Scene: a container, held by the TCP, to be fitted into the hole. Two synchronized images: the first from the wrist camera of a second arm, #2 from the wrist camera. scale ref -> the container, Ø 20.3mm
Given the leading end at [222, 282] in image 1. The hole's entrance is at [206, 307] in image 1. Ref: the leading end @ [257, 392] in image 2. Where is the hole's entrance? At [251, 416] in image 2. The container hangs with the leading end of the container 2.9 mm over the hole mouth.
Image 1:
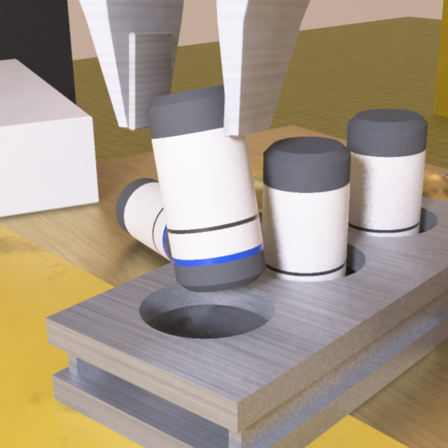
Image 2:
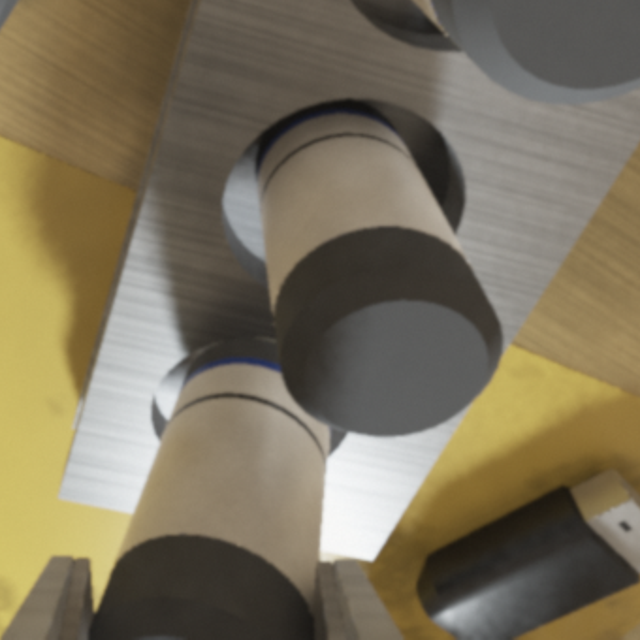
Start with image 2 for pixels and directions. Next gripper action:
Swing the container's tail end 11 degrees to the right and 8 degrees further from the camera, pivoting on its leading end. Move the container 8 mm further from the camera. Then guide it straight in.
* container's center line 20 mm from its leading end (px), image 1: [208, 194]
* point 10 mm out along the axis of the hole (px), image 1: [205, 265]
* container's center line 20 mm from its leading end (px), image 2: [232, 503]
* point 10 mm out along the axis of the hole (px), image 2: [255, 472]
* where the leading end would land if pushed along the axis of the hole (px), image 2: [256, 377]
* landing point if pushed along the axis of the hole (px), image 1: [222, 294]
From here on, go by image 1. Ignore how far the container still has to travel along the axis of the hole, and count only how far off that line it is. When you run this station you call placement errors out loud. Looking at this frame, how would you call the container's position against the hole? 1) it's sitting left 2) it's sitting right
2
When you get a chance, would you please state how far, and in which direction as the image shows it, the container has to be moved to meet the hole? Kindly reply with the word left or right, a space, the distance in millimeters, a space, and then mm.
left 4 mm
